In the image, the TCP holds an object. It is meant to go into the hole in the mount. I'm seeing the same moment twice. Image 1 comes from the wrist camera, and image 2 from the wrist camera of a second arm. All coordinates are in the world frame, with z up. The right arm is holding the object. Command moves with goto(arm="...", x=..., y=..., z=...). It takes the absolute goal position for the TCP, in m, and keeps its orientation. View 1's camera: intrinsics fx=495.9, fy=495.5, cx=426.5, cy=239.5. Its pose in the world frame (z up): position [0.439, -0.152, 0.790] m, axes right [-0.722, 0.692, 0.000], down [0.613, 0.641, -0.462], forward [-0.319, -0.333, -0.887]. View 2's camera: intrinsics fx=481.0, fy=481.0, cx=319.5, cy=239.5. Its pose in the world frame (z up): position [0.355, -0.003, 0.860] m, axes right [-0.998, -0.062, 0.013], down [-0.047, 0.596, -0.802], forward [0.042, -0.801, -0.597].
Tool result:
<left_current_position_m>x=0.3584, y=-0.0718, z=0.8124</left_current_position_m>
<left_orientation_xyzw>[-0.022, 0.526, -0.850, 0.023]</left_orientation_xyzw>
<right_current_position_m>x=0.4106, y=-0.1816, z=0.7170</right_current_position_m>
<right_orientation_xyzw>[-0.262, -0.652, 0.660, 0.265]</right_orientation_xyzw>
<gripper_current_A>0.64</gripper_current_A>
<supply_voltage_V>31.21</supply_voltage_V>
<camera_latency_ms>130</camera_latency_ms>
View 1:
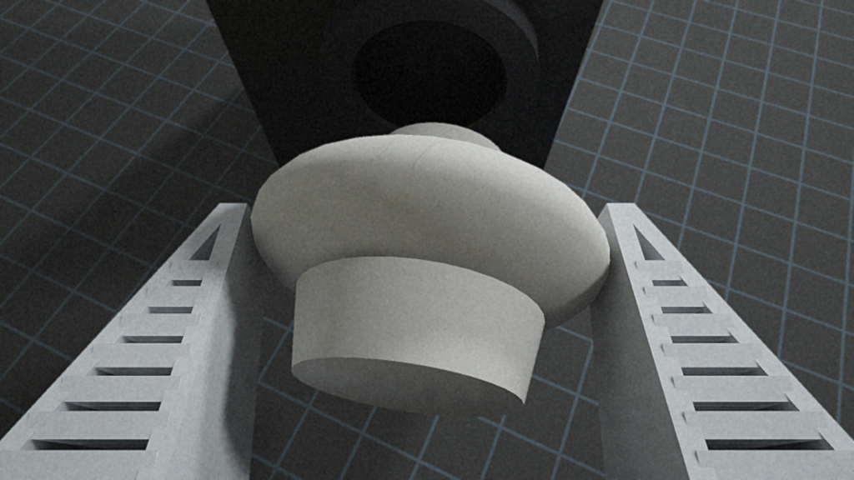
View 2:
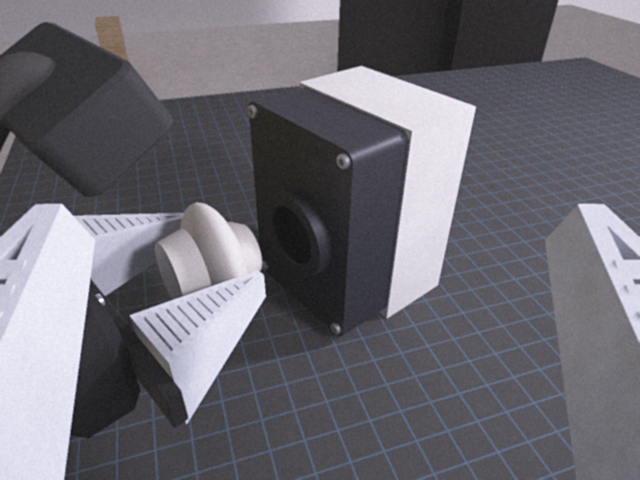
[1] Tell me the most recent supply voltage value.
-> 31.21 V

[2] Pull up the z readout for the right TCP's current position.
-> 0.7170 m

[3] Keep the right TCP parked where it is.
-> goto(arm="right", x=0.4106, y=-0.1816, z=0.7170)

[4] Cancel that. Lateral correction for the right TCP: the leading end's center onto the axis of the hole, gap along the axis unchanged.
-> goto(arm="right", x=0.4131, y=-0.1843, z=0.7093)
